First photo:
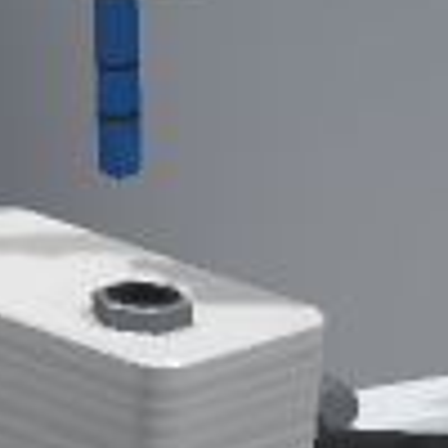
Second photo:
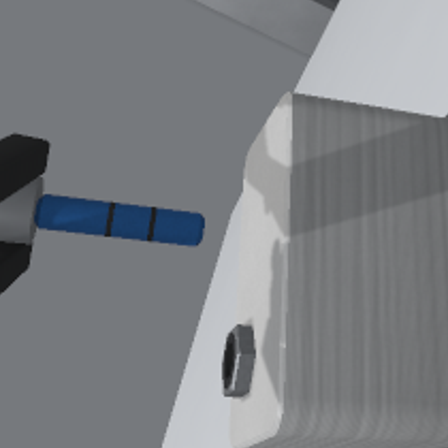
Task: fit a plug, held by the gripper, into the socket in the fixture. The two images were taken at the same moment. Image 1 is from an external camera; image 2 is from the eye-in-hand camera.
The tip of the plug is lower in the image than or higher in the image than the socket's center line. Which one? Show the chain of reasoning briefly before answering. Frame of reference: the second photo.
Tip at (203, 230), socket at (229, 360)
Gap along the axis ≈ 10.0 mm
Pushed straight in, it lands at (254, 236)
Its miss has a component of 126.1 px toward the top of the picture
Scale that way ≈ 5.29 px/mm
Offset = 126.1 / 5.29 = 23.8 mm
Answer: Higher
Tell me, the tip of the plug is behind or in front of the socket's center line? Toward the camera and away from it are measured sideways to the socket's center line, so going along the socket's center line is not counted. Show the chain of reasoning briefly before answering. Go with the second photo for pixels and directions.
The second photo: tip at (203, 230), socket at (229, 360)
The first photo: tip at (120, 173), socket at (143, 294)
Let g be the gap along the axis, d the offset away from the second photo's camera, and s the offset downward in the second photo
s ≈ -23.8 mm
In the second photo it looks 7.3 mm out along the axis: 0.98 g + 0.21 d + 0.01 s = 7.3
In the first photo it looks -4.5 mm across the axis (right is positive): -0.84 d + 0.55 s = -4.5
Solving: g = 9.9 mm, d = -10.2 mm
Answer: In front
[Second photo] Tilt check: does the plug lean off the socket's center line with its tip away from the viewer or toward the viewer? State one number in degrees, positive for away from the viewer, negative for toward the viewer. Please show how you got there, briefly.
If it were straight, the plug would be seen about 81° from end-on
It's seen about 86° from end-on
Its rear end leans 86 - 81 = 5° away from the viewer, so its tip points toward the viewer
Answer: -5
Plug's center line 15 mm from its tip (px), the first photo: (117, 74)
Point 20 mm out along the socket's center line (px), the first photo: (152, 158)
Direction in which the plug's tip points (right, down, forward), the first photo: [0.06, 0.93, 0.37]
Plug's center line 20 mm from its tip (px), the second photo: (93, 217)
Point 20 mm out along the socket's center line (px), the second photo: (125, 353)
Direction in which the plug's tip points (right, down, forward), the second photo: [0.96, 0.15, 0.22]
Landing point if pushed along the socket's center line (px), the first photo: (116, 238)
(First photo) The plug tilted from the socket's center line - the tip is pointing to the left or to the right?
Right
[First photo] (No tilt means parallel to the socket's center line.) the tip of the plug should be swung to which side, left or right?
left
